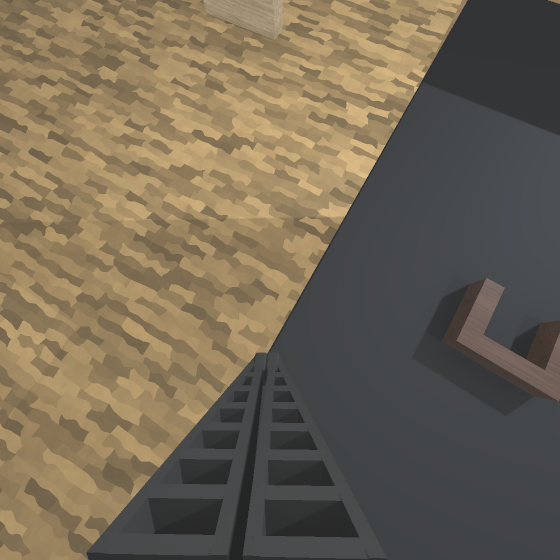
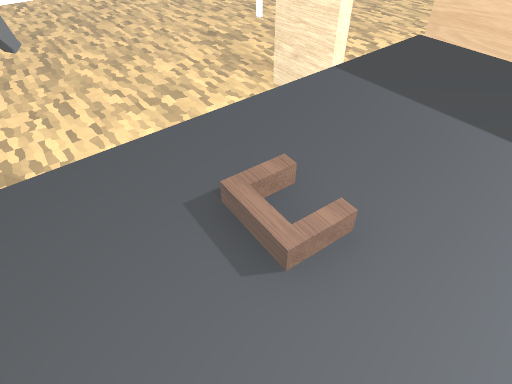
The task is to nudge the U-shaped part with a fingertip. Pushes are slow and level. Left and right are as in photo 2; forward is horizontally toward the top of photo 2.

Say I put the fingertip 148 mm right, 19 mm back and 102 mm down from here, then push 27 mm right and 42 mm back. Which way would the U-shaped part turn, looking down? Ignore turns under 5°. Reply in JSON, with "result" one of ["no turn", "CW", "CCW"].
{"result": "CCW"}
